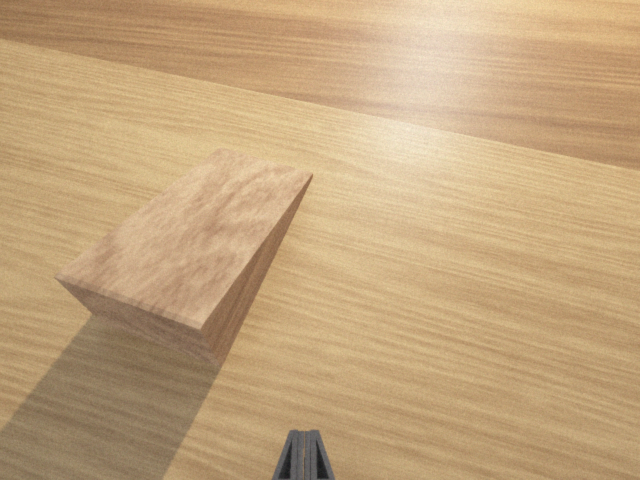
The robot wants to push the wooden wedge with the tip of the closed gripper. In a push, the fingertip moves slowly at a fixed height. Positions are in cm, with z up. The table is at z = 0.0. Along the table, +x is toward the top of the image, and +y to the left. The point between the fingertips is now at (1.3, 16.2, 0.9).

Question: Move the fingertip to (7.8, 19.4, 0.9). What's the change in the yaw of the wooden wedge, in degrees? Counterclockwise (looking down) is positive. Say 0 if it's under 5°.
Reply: 0

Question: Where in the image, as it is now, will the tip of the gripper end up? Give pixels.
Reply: (228, 267)

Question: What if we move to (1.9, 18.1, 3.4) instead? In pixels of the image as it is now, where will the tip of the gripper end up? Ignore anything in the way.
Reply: (237, 411)

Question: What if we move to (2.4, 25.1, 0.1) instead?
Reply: (46, 411)

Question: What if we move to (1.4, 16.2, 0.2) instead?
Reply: (304, 447)
